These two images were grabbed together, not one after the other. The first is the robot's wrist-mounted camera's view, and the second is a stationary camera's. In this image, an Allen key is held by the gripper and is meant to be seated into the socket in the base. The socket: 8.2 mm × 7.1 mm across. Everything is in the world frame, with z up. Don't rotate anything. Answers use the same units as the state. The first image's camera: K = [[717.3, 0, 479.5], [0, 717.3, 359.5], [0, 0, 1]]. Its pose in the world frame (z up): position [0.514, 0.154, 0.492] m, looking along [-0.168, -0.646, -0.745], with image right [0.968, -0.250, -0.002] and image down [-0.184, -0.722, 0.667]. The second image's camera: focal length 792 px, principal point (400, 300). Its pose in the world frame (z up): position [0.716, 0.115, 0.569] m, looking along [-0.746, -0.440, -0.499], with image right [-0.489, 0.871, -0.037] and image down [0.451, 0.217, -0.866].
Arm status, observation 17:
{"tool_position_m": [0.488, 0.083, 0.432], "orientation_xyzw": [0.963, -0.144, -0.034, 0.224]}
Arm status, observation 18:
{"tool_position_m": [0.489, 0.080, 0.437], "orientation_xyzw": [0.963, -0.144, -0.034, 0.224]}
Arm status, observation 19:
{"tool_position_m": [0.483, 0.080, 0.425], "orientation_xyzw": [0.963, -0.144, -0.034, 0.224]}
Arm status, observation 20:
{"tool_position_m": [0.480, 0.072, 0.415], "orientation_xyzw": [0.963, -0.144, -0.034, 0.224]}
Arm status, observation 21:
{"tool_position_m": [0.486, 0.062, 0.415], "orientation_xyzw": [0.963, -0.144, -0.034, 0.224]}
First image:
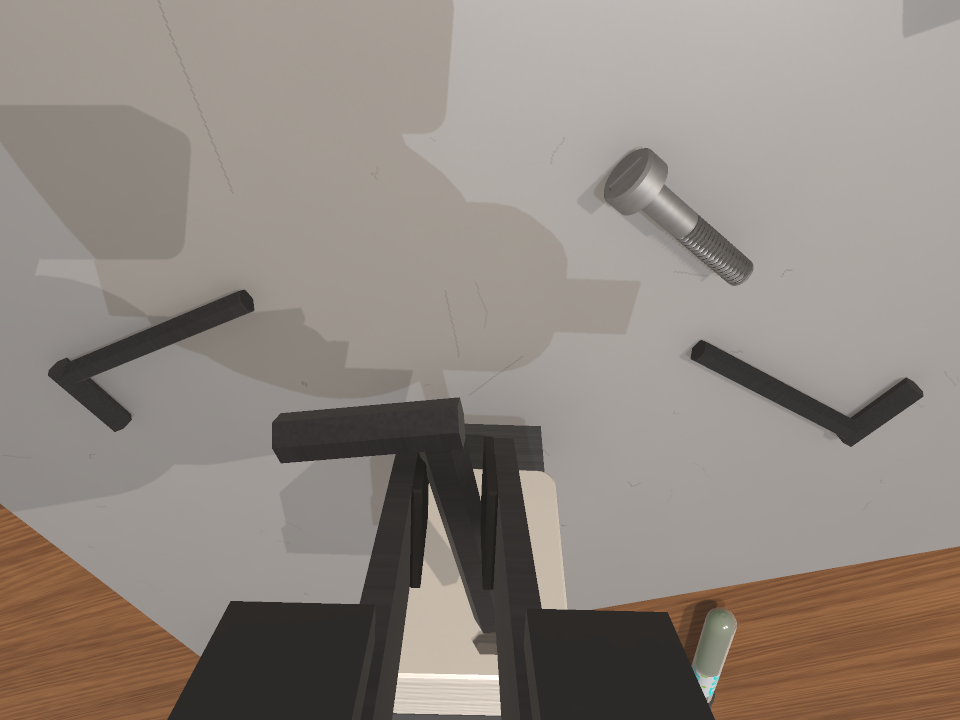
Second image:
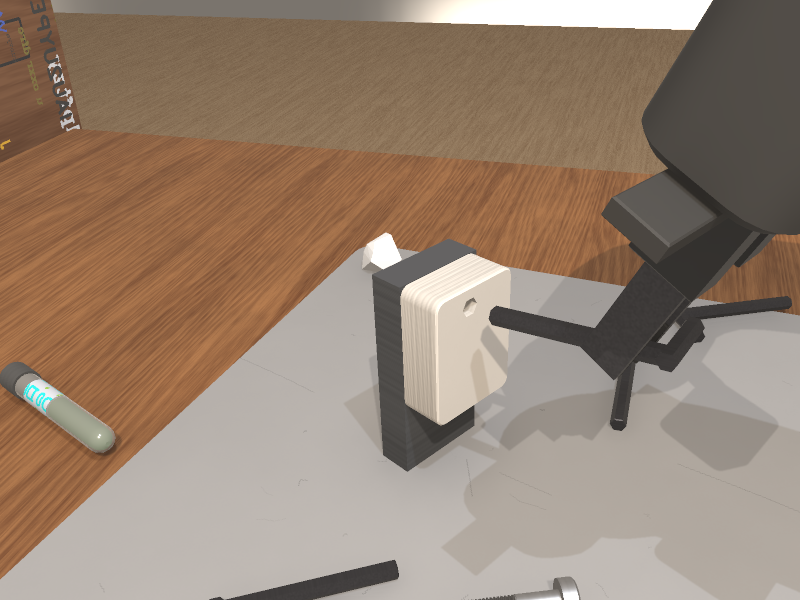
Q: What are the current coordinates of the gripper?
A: [0.486, 0.062, 0.415]

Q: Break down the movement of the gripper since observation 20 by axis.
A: [0.006, -0.010, 0.000]

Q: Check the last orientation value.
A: [0.963, -0.144, -0.034, 0.224]
